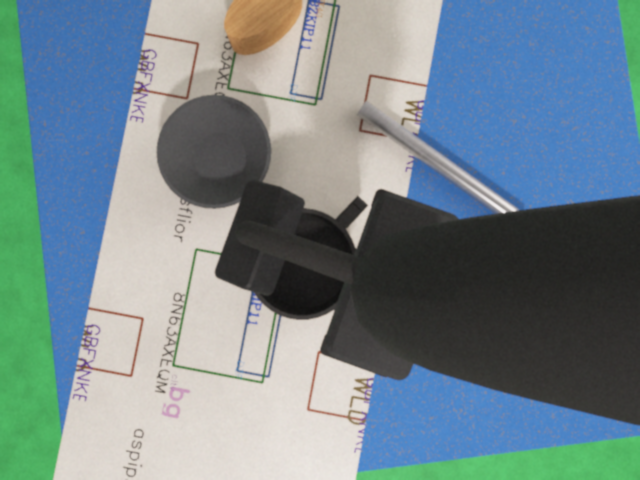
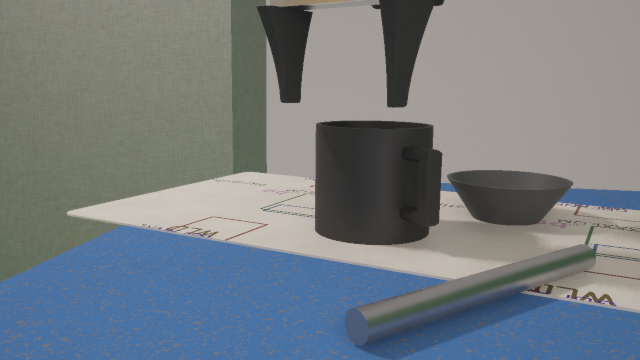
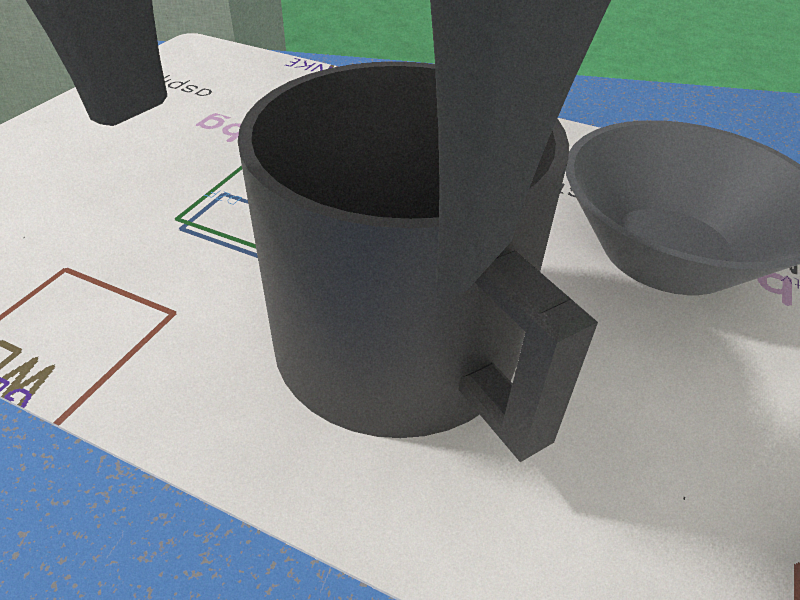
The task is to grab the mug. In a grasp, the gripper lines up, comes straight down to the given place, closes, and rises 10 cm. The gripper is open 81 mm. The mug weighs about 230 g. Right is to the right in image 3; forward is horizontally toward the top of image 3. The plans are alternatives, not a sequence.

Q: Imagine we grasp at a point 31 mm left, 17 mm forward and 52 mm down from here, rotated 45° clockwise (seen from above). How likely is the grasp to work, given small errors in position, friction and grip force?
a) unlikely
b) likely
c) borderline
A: a

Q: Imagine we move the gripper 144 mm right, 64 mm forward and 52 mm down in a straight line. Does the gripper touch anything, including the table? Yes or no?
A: Yes

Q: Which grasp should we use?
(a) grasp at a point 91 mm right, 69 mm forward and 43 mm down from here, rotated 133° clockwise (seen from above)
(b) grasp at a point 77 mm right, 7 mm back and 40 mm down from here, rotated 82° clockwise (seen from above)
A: (a)
